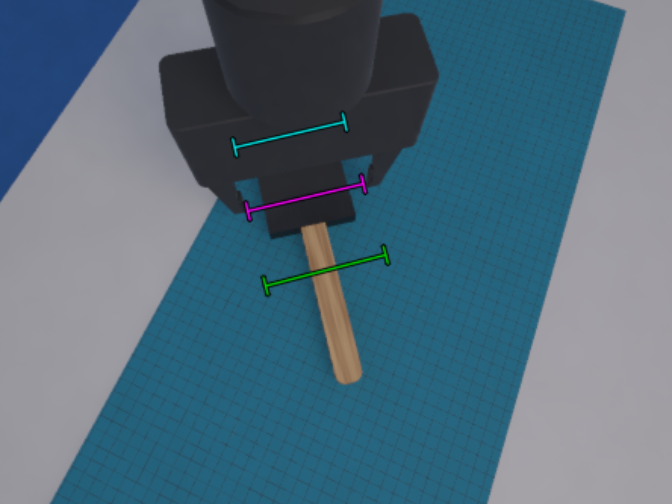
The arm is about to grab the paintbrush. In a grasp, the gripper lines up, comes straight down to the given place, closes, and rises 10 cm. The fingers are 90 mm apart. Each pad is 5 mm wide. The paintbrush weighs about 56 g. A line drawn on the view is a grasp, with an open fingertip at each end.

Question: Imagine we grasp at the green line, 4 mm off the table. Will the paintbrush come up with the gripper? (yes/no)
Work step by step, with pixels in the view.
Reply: Open fingertips: (265, 285) and (385, 254)
Way in: clear.
The fingers overlap it by 8 mm from their tips.
Width at the pads: 17 mm
Once gripped, the pads press on it head-on.
Weight: about 56 g
Center of mass: (311, 222), 37 mm horizontally from the middle of where it's gripped
The pads can hold that.
Answer: yes
